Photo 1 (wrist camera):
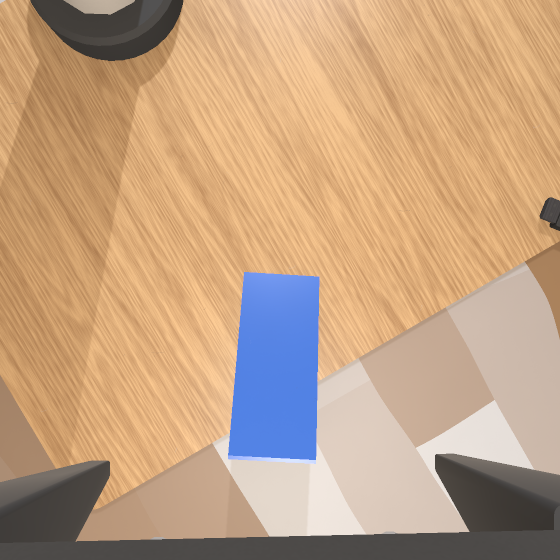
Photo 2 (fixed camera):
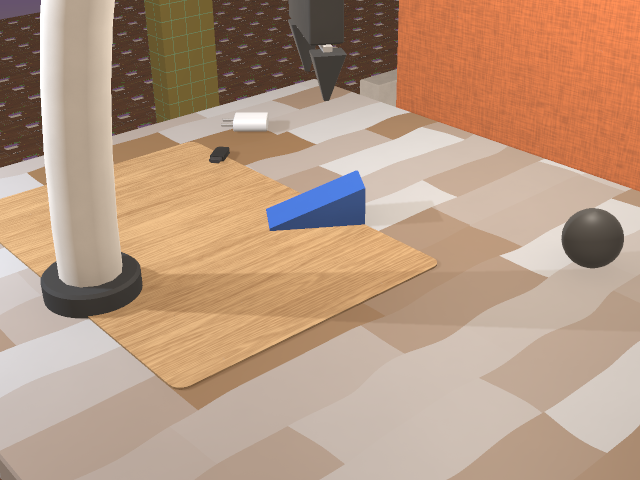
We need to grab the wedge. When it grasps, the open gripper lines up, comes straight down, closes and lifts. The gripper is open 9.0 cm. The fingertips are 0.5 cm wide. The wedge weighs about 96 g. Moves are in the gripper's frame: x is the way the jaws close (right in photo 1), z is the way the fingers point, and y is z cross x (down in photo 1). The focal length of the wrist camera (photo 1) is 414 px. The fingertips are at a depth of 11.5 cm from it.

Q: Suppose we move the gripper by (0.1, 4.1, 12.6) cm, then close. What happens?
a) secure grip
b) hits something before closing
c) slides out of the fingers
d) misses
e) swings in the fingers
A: a
